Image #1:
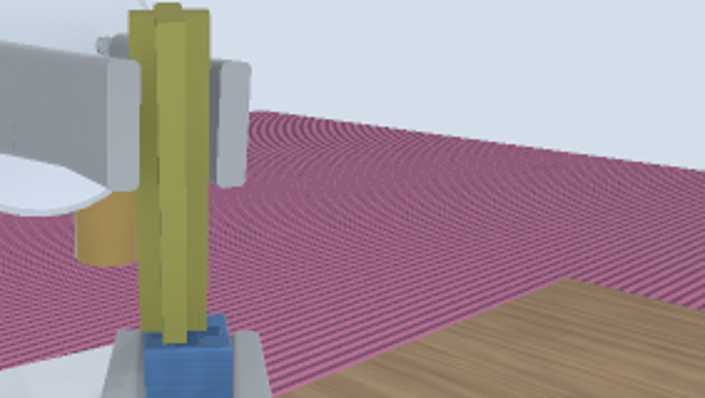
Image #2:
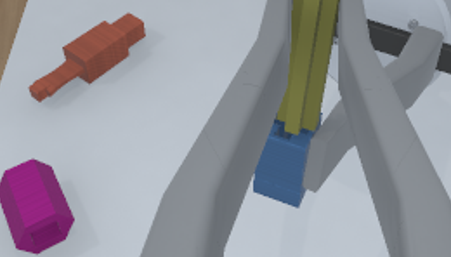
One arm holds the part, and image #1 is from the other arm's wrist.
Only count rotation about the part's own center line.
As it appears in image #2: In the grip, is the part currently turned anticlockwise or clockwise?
clockwise

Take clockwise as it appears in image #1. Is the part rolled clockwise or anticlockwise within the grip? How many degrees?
clockwise, 16 degrees

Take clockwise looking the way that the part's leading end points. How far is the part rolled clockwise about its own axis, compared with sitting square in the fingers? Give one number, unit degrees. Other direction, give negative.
16

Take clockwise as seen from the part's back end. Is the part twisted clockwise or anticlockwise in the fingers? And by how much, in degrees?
clockwise, 16 degrees
